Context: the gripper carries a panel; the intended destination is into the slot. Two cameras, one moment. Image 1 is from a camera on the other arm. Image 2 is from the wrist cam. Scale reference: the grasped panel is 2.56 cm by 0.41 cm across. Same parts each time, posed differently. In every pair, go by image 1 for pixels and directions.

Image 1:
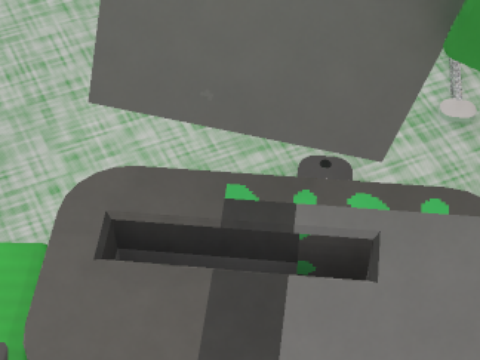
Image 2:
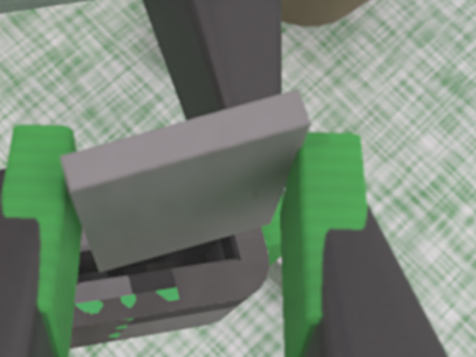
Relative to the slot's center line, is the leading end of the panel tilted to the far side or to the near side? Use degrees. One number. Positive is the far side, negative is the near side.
+1
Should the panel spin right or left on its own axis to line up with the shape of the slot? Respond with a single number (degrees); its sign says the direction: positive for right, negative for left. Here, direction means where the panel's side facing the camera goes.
-4
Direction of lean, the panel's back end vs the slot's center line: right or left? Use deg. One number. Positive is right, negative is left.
+14
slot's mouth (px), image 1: (237,245)
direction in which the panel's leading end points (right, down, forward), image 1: [-0.20, 0.49, 0.85]
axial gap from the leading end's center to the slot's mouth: 15 mm

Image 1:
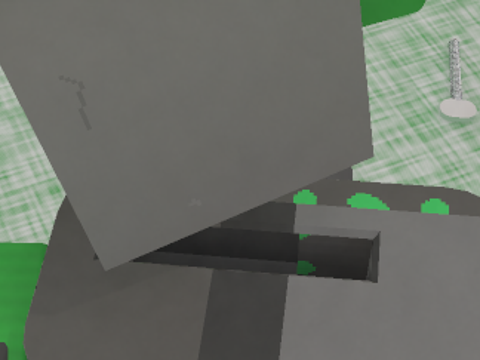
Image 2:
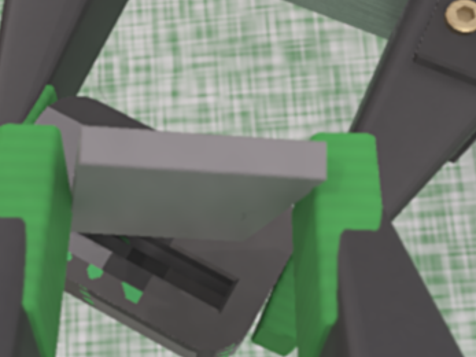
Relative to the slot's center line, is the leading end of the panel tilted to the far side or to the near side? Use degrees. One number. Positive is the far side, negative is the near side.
-1
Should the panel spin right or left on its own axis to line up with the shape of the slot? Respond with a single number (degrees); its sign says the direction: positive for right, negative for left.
-28
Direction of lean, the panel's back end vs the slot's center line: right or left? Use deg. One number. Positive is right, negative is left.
-10
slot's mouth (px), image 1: (237,245)
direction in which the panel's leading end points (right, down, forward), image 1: [0.22, 0.52, 0.82]
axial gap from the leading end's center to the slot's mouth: 9 mm

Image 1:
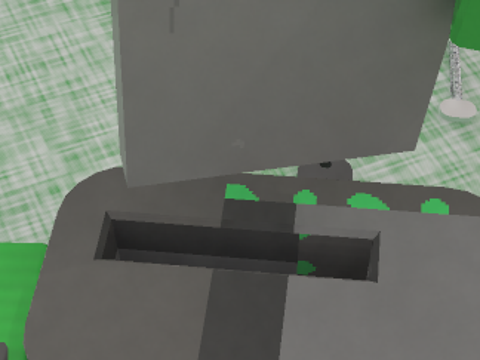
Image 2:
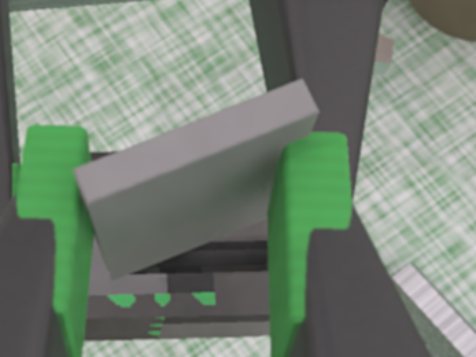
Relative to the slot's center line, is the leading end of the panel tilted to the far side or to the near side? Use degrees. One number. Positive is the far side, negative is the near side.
-2
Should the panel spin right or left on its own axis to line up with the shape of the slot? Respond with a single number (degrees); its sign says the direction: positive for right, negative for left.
-20
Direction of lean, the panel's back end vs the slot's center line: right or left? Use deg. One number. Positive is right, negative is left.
+5
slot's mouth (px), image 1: (237,245)
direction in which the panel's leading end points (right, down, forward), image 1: [-0.04, 0.55, 0.84]
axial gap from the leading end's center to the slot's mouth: 12 mm
